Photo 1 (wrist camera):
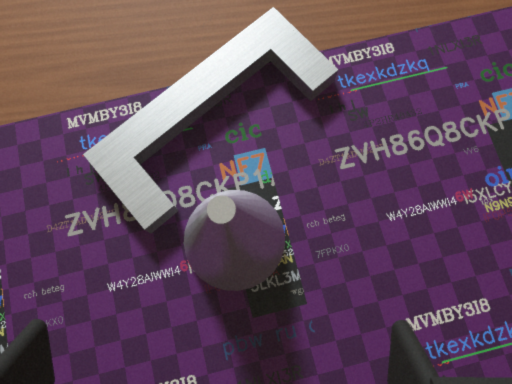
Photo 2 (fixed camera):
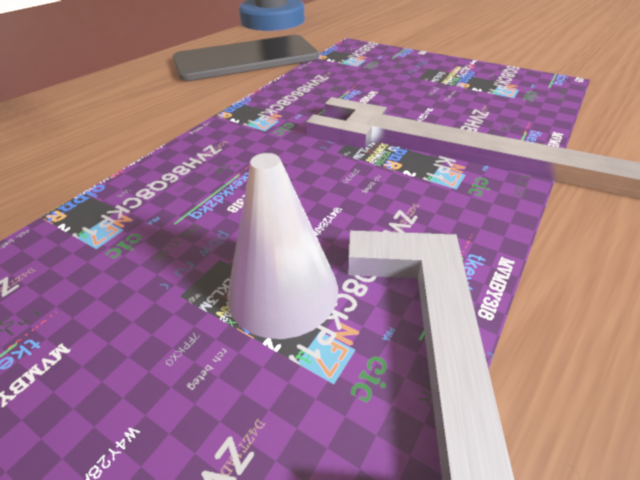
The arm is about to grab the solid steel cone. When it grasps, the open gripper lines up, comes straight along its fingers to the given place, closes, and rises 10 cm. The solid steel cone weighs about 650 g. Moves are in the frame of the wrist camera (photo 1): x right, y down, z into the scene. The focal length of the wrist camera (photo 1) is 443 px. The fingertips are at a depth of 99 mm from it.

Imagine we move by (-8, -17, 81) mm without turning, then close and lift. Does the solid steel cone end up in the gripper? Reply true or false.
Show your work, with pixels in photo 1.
Open fingertips: (123, 238) and (308, 238)
Their height above the table: 70 mm
Way in: clear.
The fingers overlap it by 5 mm from their tips.
They meet a corner or a slope.
That's too steep for friction to hold.
Answer: false

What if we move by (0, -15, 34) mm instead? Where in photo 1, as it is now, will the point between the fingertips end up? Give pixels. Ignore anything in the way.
(228, 260)

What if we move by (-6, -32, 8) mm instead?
(196, 205)

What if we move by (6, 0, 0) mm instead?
(247, 351)

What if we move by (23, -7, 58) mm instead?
(298, 273)
